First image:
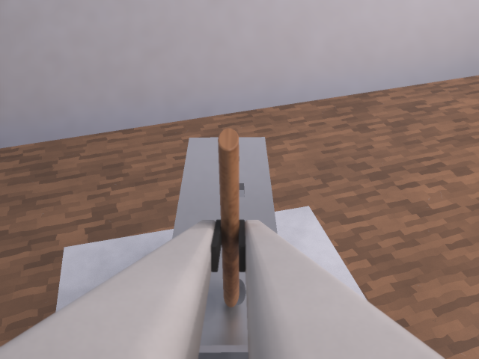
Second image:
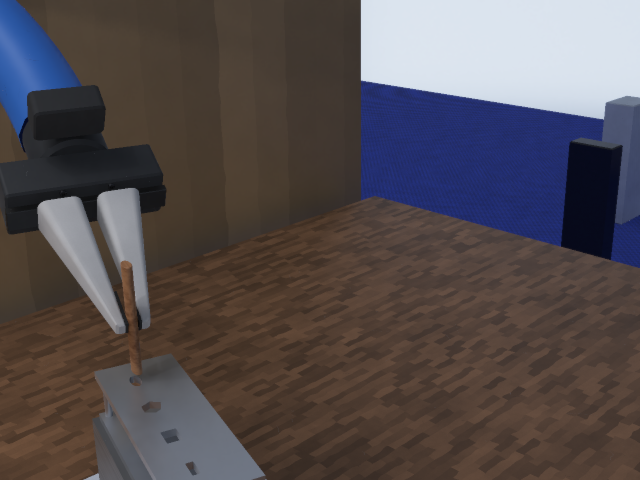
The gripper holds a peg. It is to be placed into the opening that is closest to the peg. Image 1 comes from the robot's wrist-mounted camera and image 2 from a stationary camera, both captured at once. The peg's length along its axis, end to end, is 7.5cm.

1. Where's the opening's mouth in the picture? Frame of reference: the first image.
(237, 291)

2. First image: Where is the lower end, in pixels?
(231, 294)

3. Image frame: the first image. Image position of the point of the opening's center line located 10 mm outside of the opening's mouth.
(237, 275)

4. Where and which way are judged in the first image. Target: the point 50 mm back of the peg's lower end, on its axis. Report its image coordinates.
(229, 201)

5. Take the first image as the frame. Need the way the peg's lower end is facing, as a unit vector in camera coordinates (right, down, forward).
[0.00, 0.81, 0.58]

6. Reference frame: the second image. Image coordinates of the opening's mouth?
(135, 381)

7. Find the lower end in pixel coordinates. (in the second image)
(136, 370)

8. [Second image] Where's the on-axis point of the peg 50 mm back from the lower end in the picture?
(129, 301)

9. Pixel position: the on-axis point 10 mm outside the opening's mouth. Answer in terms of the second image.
(134, 367)

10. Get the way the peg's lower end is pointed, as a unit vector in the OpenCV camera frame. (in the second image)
[0.02, 0.94, 0.35]

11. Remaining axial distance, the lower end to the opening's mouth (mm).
4.4 mm

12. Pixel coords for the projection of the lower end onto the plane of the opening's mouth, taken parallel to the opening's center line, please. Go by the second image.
(137, 376)

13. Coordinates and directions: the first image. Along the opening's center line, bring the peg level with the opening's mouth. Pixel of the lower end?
(231, 300)

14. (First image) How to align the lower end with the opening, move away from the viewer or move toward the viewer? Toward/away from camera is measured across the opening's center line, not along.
away

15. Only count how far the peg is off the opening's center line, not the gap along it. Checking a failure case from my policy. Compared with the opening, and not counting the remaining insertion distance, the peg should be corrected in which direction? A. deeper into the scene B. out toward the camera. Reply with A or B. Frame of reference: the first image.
A

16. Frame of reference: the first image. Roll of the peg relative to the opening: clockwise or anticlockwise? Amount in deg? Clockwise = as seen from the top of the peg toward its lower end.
clockwise, 1°

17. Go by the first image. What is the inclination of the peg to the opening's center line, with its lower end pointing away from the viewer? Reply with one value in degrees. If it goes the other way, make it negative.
0

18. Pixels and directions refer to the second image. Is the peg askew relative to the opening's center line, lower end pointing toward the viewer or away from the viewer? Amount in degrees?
0°

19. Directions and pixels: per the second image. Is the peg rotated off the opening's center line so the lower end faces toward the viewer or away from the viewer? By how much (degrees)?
0°
